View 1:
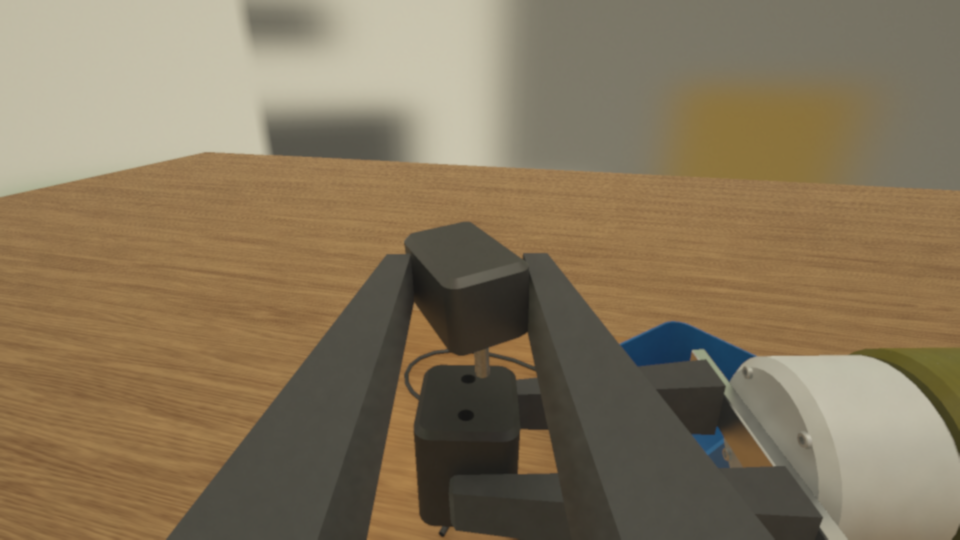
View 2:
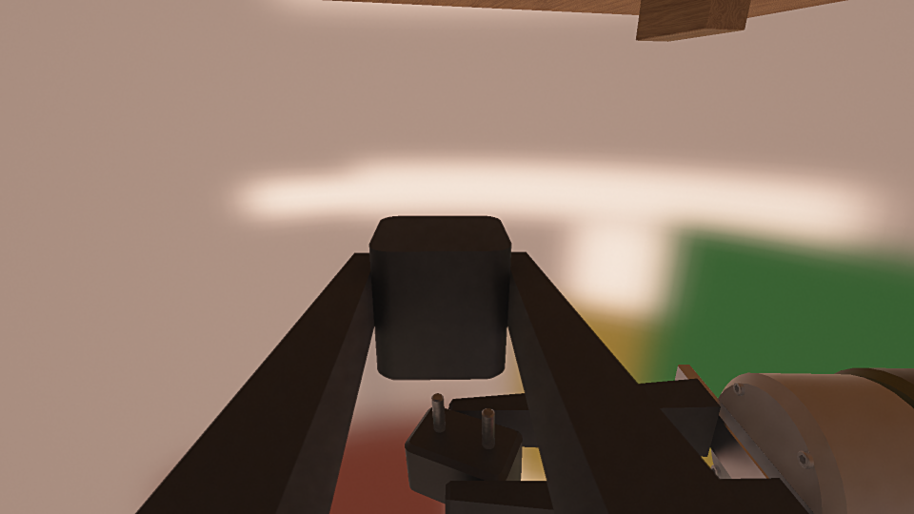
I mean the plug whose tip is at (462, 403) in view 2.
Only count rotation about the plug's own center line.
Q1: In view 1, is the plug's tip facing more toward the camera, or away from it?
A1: Away

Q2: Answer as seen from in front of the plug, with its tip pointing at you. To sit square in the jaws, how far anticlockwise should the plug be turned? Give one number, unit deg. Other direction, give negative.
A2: 24

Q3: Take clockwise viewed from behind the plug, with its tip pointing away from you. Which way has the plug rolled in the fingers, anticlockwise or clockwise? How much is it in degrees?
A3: Anticlockwise, 24°
